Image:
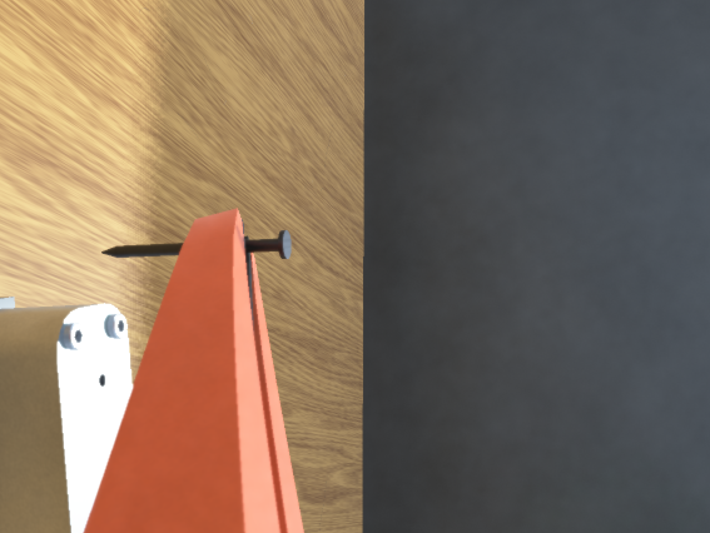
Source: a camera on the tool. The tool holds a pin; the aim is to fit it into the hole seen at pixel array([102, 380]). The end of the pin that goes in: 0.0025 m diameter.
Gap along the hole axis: 0.0072 m

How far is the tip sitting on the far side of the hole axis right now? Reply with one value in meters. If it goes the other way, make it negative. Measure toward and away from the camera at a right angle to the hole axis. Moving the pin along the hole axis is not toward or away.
-0.0102

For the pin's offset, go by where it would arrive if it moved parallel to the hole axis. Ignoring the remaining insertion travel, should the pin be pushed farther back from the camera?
Yes.
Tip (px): (101, 252)
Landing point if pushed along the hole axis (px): (72, 254)
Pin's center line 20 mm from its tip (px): (189, 248)

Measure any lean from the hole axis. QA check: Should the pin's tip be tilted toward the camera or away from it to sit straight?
The tip should be tilted 3° away from the camera.

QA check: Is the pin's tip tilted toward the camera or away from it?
The tip is tilted 3° toward the camera.
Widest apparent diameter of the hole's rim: 13 px
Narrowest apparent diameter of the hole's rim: 7 px

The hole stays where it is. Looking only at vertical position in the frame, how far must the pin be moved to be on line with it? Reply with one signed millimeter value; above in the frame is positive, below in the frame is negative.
-27.2 mm
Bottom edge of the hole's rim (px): (102, 387)
